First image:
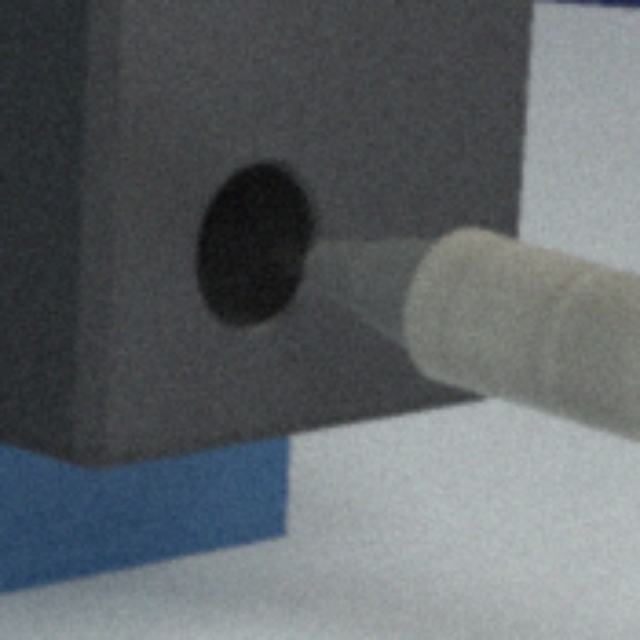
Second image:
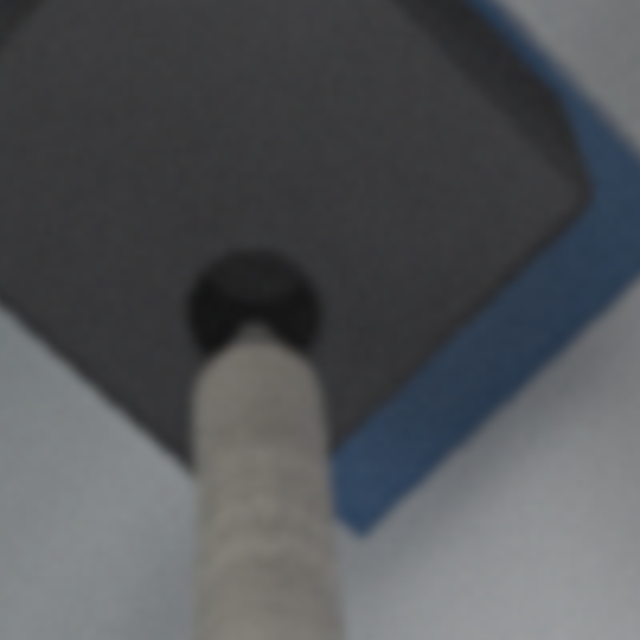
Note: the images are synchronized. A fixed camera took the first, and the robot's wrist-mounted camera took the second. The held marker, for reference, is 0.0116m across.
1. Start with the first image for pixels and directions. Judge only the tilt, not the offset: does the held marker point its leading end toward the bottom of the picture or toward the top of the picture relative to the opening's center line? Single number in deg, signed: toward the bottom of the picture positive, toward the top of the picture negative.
-2
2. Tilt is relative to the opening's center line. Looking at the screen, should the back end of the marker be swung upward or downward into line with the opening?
upward
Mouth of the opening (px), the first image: (259, 247)
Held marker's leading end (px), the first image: (276, 250)
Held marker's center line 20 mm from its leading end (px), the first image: (465, 307)
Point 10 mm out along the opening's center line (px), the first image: (352, 268)
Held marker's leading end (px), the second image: (254, 323)
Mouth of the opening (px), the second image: (254, 317)
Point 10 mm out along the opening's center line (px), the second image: (252, 355)
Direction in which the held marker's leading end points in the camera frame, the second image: [-0.03, -0.60, 0.80]
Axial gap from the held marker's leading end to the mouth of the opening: 1.7 mm
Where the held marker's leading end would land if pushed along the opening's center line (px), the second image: (254, 317)
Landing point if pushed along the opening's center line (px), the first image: (260, 247)
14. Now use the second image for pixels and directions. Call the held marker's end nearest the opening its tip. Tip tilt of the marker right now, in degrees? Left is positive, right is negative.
+2°
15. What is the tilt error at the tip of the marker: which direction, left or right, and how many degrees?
Left, 2°
